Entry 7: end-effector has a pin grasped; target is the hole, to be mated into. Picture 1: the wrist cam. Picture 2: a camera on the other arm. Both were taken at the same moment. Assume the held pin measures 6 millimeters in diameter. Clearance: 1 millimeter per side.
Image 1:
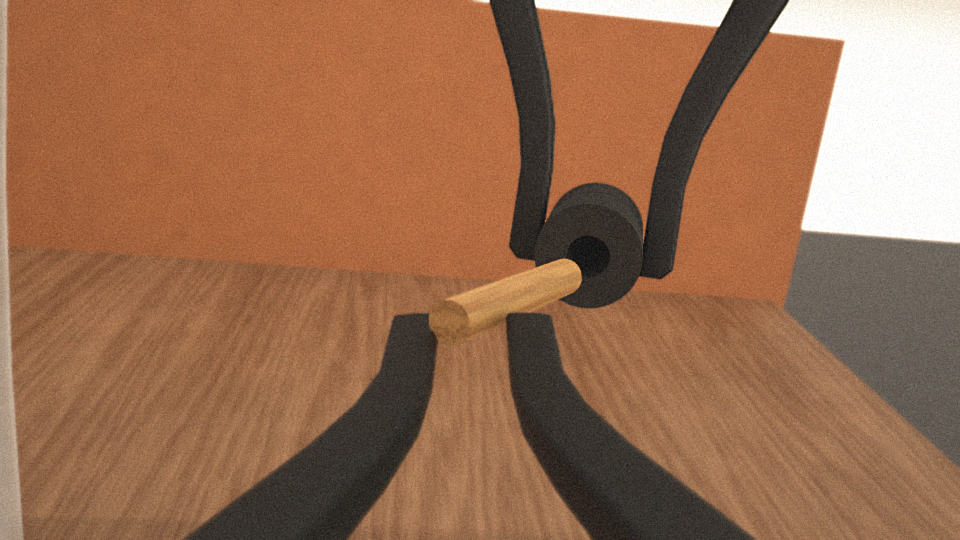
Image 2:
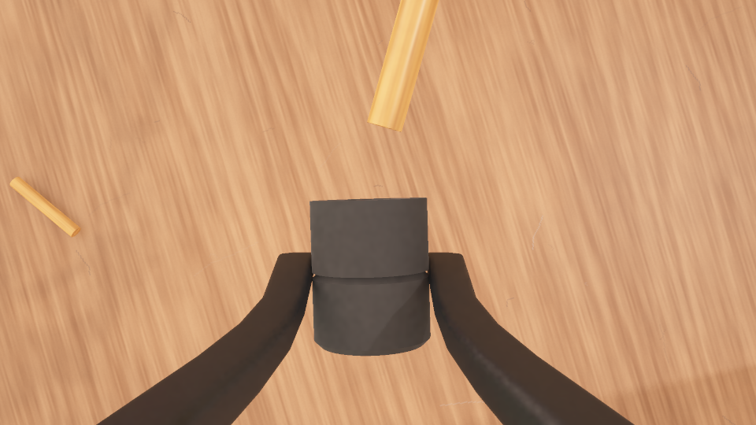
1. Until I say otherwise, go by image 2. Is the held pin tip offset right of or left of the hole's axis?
Right
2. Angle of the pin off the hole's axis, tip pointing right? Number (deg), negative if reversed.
-17
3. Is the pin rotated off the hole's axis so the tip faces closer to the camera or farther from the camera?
Farther
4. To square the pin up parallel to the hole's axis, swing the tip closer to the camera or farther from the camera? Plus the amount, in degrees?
Closer, 4 degrees
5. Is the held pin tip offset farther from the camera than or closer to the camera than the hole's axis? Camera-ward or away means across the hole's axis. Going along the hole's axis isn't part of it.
Farther
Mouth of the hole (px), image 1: (587, 257)
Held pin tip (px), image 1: (564, 276)
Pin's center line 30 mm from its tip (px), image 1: (481, 309)
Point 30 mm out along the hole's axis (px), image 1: (574, 308)
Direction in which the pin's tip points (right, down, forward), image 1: [0.46, -0.14, 0.87]
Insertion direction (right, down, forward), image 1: [0.19, -0.26, 0.95]
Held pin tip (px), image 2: (384, 127)
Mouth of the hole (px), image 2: (368, 199)
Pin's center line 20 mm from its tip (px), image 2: (417, 8)
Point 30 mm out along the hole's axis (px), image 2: (363, 16)
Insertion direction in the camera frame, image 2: [0.03, 1.00, 0.03]
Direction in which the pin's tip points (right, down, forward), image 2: [-0.27, 0.96, 0.10]
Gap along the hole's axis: 12.0 mm
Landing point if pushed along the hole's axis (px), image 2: (386, 198)
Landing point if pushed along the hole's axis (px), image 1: (571, 258)
